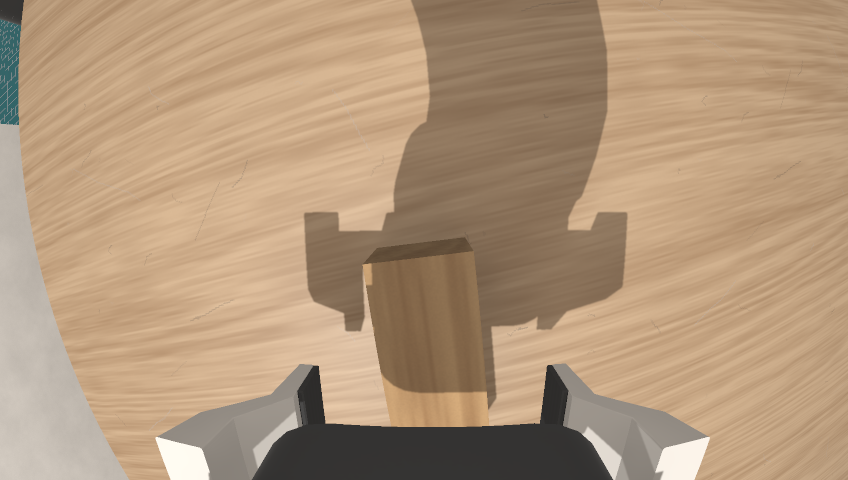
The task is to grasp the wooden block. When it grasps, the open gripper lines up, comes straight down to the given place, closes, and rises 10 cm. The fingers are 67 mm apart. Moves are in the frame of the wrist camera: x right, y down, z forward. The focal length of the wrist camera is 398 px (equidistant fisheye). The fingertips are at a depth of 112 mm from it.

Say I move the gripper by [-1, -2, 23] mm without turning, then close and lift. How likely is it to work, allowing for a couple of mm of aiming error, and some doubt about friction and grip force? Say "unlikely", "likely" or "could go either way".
likely
